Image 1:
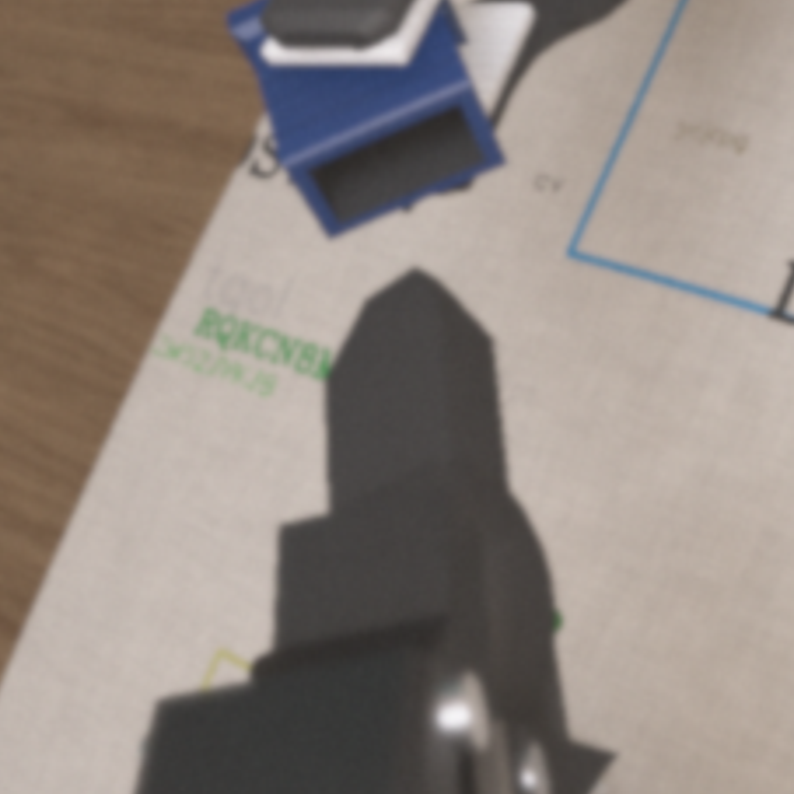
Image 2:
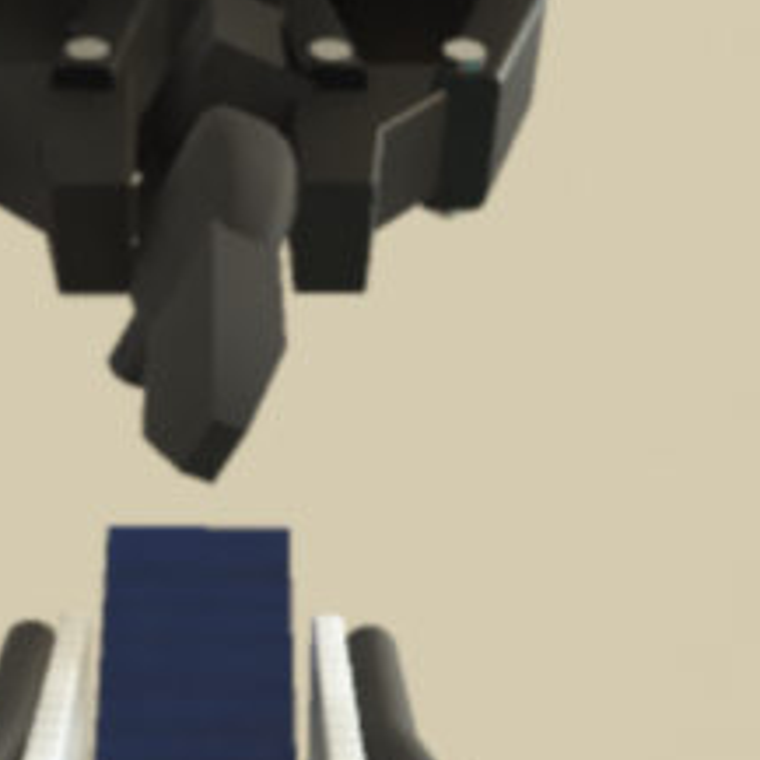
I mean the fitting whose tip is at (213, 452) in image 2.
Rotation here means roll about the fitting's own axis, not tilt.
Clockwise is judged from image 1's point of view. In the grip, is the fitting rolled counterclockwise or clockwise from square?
counterclockwise
